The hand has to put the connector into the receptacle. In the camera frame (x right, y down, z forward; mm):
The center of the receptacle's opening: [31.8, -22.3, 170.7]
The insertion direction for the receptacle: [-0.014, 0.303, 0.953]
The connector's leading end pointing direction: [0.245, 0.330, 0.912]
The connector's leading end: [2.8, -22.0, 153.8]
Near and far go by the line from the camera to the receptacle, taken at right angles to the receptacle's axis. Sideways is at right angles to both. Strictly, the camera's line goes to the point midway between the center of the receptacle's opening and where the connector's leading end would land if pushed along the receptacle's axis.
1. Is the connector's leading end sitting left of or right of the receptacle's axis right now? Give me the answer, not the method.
left
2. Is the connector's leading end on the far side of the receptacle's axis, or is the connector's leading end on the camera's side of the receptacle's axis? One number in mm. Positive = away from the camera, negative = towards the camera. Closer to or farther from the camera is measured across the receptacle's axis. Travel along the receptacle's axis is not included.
-13.0
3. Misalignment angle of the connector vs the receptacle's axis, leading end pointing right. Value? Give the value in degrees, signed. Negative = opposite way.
15
